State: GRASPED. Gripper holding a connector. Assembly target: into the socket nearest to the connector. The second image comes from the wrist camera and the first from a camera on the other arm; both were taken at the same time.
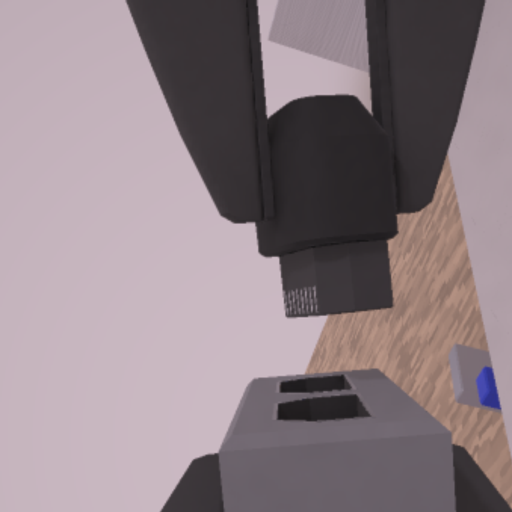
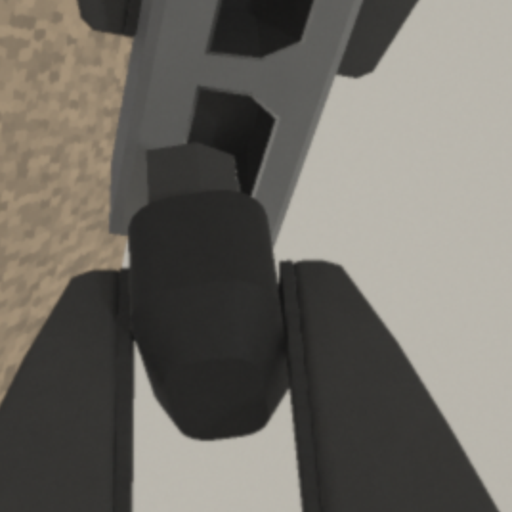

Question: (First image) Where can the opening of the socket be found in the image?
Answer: (313, 384)
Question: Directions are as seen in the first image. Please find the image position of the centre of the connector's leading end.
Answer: (333, 313)
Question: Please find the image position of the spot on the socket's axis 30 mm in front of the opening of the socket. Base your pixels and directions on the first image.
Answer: (297, 174)
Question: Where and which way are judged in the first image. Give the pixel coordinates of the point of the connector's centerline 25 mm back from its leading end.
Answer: (314, 134)
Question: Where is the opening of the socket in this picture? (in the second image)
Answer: (224, 155)
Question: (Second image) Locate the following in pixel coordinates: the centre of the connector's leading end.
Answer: (201, 201)
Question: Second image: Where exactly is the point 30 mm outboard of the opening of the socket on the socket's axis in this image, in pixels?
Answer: (236, 344)
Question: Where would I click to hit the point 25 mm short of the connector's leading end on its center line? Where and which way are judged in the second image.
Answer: (215, 374)
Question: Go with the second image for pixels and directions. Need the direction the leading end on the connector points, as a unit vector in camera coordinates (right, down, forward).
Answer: [-0.05, -0.76, 0.65]
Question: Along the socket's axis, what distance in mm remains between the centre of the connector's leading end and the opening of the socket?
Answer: 10 mm
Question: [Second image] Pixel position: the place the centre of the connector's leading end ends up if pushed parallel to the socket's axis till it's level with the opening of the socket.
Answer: (198, 143)
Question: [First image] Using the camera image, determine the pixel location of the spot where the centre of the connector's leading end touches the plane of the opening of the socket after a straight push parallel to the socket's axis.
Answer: (338, 383)
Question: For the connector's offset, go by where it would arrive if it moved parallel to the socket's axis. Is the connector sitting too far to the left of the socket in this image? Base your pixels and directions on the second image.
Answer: Yes
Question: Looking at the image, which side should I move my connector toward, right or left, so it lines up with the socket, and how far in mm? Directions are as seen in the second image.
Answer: Right, 3 mm
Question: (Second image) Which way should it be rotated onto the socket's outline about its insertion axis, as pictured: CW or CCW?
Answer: CW
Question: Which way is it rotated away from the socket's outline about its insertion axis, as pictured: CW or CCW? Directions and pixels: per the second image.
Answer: CCW
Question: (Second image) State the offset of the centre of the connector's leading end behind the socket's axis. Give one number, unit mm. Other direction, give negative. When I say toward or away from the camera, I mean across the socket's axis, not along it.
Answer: -2
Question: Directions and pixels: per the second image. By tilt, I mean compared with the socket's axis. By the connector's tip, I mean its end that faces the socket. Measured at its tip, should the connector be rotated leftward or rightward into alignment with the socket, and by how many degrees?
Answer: Rightward, 2°
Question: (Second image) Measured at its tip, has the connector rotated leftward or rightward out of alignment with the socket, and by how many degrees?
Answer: Leftward, 2°
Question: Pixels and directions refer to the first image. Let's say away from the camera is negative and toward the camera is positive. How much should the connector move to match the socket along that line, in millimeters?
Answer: -1 mm
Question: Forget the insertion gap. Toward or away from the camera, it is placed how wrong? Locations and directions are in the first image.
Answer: Too much toward the camera
